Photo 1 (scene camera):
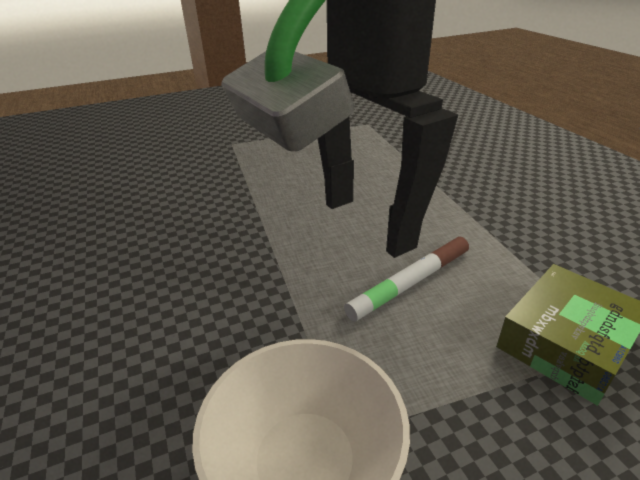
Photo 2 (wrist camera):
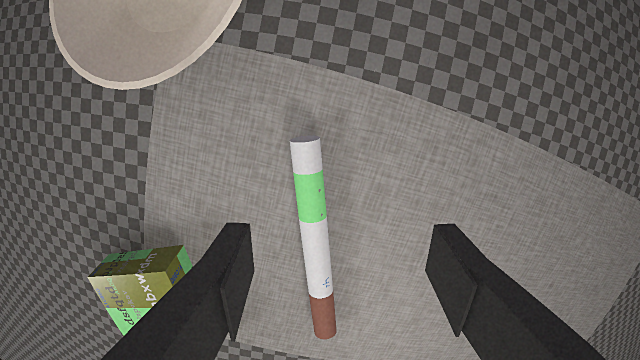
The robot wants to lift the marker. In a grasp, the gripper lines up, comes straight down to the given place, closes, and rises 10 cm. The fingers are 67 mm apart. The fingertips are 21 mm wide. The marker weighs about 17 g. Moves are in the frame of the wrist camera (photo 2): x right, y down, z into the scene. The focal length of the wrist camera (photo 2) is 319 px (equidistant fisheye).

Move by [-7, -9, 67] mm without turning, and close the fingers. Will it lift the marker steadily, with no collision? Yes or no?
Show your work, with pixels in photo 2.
Open fingertips: [264, 207] and [380, 209]
Their height above the table: 6 mm
Way in: clear.
The fingers overlap it by 10 mm from their tips.
Width at the pads: 15 mm
Once gripped, the pads press on it head-on.
Weight: about 17 g
Center of mass: [316, 253], 29 mm horizontally from the middle of where it's gripped
The pads can hold that.
Answer: Yes

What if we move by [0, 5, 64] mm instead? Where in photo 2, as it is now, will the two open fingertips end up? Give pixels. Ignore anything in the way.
[275, 233] and [392, 233]

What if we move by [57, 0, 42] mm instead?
[383, 230] and [497, 226]

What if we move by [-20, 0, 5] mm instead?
[205, 243] and [375, 247]

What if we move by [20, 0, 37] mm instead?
[309, 232] and [441, 231]

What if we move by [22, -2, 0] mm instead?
[311, 244] and [478, 240]

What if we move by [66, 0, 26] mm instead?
[409, 235] and [526, 229]

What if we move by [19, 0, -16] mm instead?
[300, 259] and [491, 253]
